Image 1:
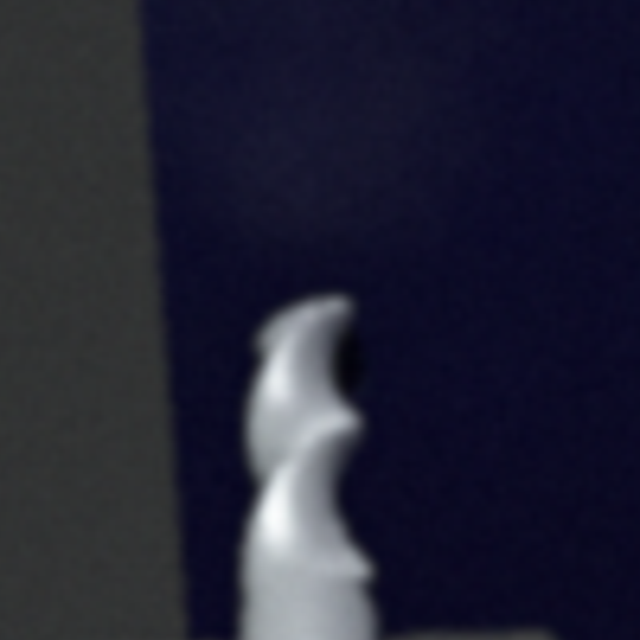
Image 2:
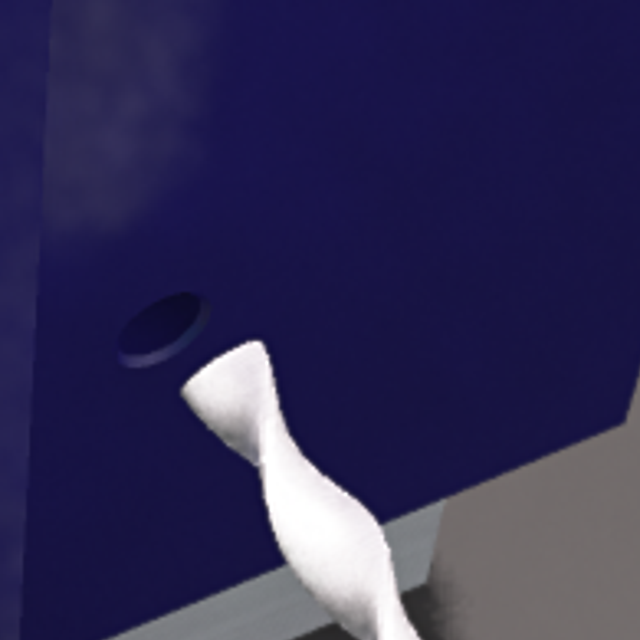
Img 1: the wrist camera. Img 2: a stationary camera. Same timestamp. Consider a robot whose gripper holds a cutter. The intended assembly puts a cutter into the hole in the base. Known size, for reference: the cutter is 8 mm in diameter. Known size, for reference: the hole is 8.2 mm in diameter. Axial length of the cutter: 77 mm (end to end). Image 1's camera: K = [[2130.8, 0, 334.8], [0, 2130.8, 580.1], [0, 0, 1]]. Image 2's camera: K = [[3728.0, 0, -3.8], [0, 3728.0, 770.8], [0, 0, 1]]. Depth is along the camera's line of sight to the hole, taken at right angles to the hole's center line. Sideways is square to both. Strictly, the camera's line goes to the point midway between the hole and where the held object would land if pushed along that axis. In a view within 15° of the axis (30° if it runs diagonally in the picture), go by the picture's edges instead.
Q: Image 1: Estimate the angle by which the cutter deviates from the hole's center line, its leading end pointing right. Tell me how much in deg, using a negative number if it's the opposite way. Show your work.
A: Leading end at (305, 328)
30 mm back along its center line: (307, 519)
If it were straight, that would be at (307, 519)
The difference has a component of 0.0 px left
At about 15.3 px/mm, that's 0.0 / 15.3 = 0.0 mm
Its back end leans asin(0.0 / 30) = 0° that way
=> 0

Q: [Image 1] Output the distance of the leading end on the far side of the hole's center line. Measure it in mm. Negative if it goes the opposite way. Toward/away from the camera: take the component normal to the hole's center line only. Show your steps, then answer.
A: Image 1: leading end at (305, 328), hole at (316, 366)
Image 2: leading end at (221, 368), hole at (162, 329)
Let g be the gap along the axis, d the offset away from image 1's camera, and s the offset to the right in image 1
s ≈ -0.9 mm
In image 1 it looks -2.9 mm out along the axis: 0.43 g + 0.9 d + 0.01 s = -2.9
In image 2 it looks 5.4 mm out along the axis: 0.87 g + 0.46 d + 0.19 s = 5.4
Solving: g = 10.8 mm, d = -8.4 mm
=> -8.4

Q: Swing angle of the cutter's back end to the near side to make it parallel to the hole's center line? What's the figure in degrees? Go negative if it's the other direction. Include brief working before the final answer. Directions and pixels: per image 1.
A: If it were straight, the cutter would be seen about 24° from end-on
It's seen about 24° from end-on
Its back end leans 24 - 24 = 0°
=> 0

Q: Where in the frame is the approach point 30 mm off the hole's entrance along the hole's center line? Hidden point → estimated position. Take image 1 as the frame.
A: (320, 547)

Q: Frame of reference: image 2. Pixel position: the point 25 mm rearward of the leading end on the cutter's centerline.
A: (366, 597)

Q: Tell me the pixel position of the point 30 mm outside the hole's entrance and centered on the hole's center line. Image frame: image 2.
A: (328, 593)

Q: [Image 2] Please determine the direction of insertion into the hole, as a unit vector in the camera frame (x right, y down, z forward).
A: [-0.44, -0.79, 0.43]

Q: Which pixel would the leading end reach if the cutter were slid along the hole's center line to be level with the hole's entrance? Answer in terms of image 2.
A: (161, 274)

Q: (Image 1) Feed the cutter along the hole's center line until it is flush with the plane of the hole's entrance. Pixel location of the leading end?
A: (305, 273)
